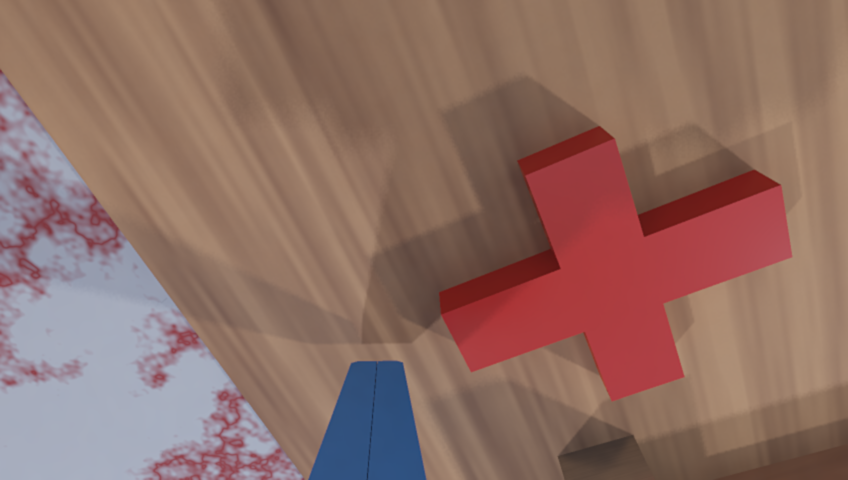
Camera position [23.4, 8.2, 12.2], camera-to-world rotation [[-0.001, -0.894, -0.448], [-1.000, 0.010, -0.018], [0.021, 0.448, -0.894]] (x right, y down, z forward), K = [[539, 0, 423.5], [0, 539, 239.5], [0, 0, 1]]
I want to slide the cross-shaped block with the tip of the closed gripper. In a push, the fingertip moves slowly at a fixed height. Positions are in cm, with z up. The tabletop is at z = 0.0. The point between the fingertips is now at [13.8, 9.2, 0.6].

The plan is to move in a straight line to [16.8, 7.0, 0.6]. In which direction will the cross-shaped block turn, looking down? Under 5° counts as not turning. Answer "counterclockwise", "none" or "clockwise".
clockwise
